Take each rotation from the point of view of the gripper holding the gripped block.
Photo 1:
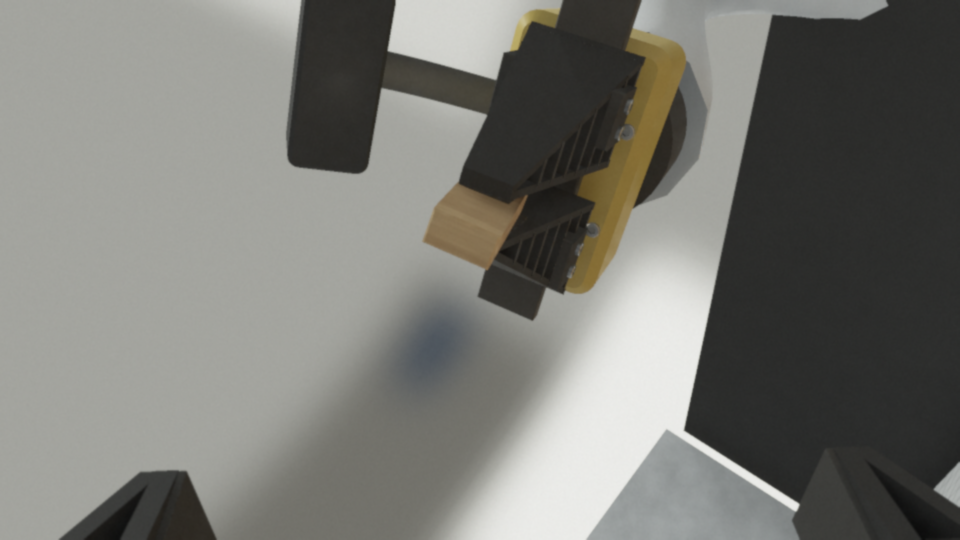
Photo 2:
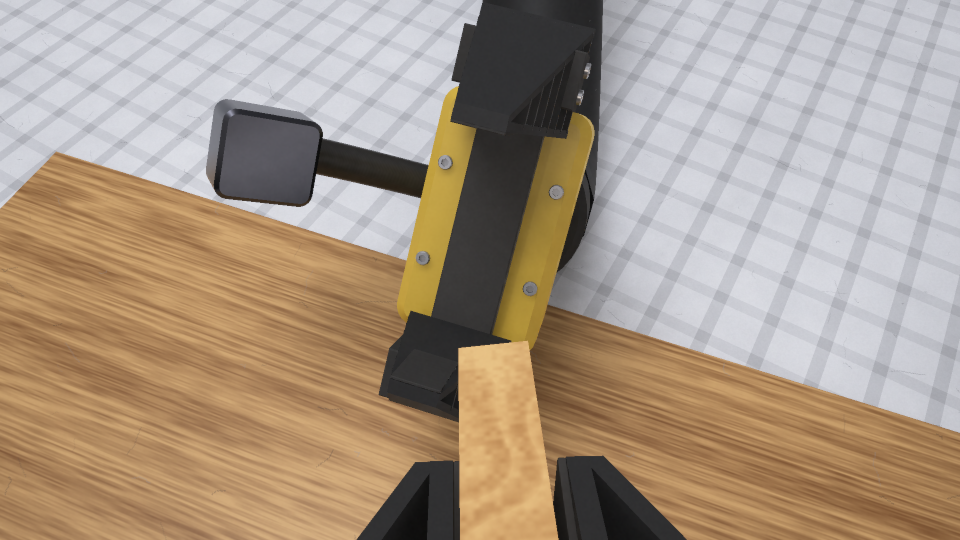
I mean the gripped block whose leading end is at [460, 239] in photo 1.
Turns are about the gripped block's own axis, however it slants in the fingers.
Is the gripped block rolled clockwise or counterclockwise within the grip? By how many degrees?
5° counterclockwise
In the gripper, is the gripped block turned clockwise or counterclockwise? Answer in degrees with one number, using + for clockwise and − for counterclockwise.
-5
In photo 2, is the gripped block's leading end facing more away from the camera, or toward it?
away
